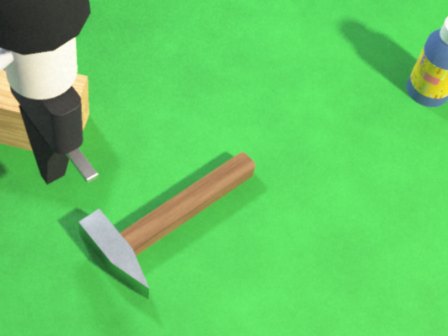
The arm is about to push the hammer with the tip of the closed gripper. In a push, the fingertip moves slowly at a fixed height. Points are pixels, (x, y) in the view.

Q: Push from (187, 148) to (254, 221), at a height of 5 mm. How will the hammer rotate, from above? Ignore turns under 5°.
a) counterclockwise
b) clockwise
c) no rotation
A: b
